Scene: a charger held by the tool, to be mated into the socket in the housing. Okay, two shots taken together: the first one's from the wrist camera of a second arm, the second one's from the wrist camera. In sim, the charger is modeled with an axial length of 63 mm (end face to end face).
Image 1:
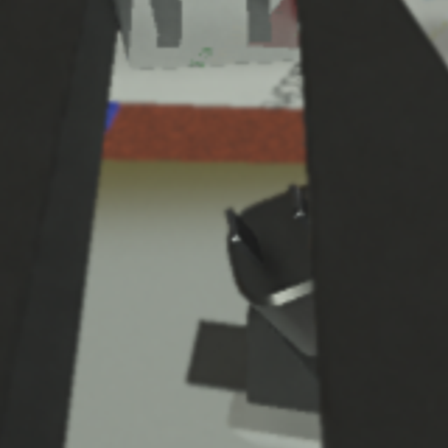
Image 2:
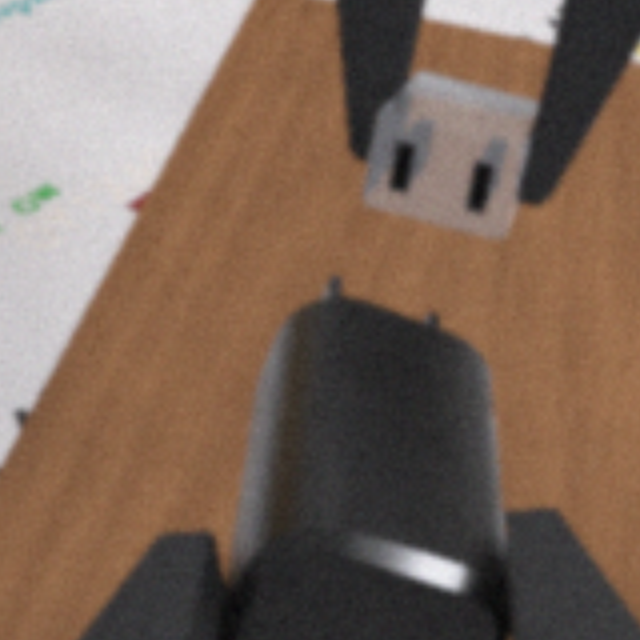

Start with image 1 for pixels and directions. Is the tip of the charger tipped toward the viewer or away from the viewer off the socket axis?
Toward

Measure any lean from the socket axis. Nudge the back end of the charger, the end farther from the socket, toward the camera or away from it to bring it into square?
Toward the camera

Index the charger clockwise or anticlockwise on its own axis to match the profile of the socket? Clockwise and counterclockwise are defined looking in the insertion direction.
Anticlockwise

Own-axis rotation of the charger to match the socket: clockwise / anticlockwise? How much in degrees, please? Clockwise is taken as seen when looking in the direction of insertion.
Anticlockwise, 12.5°

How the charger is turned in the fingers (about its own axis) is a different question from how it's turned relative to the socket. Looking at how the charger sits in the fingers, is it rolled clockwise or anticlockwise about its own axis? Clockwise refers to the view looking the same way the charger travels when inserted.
Clockwise

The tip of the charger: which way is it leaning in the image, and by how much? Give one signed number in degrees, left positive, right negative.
13.4°

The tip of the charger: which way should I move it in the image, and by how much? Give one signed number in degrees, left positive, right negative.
-13.4°
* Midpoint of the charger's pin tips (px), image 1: (262, 211)
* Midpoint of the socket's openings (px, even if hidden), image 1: (214, 21)
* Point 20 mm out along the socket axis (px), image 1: (225, 95)
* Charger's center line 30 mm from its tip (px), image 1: (302, 259)
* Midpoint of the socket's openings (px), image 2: (440, 177)
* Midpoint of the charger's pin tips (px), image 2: (376, 314)
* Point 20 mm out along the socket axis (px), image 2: (415, 214)
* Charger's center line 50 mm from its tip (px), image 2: (368, 559)
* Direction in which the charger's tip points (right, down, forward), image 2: [-0.06, -0.60, 0.79]
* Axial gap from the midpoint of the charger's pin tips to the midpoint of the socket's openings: 60.6 mm
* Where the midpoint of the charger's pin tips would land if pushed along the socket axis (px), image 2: (463, 182)
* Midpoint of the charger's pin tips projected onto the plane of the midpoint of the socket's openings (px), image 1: (239, 20)

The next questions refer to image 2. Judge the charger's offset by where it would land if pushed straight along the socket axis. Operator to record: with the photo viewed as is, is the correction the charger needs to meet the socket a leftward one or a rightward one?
Leftward

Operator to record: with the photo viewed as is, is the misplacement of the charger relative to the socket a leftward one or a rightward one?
Rightward

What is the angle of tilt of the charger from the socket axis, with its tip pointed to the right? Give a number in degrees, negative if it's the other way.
-11.5

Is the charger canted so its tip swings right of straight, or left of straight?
Left
